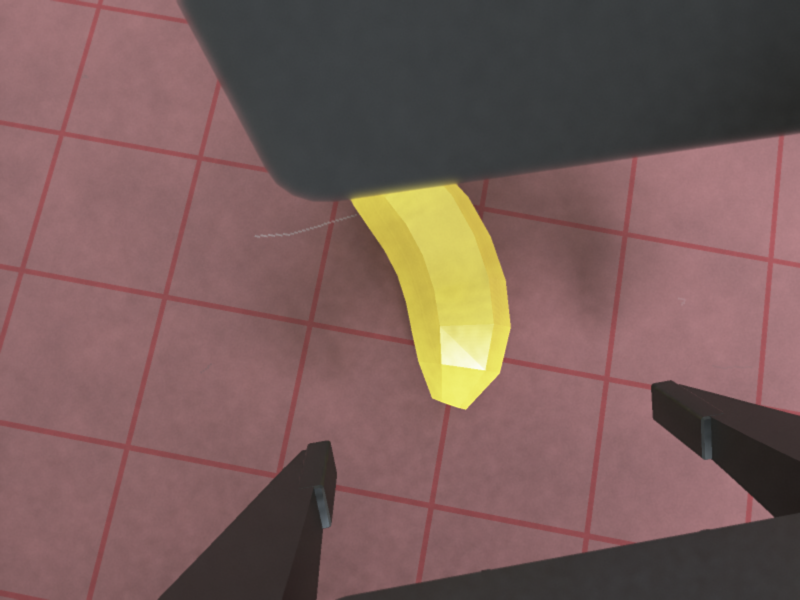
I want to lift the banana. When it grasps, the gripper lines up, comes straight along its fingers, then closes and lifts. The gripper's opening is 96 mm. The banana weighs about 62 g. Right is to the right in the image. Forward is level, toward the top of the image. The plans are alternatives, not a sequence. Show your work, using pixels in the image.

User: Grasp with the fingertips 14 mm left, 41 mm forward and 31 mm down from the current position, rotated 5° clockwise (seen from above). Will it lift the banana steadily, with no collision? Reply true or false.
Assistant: Open fingertips: (307, 316) and (566, 293)
Their height above the table: 6 mm
Way in: clear.
The fingers overlap it by 26 mm from their tips.
Width at the pads: 34 mm
Once gripped, the pads press on it head-on.
Weight: about 62 g
Center of mass: (434, 260)
The pads can hold that.
Answer: true

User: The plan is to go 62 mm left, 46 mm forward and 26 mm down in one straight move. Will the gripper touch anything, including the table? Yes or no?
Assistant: Path of the gripper's tip: (493, 429) to (303, 290)
Height above the table: 37 mm to 11 mm
After 53 mm, a finger hits the banana at (504, 323).
Answer: Yes
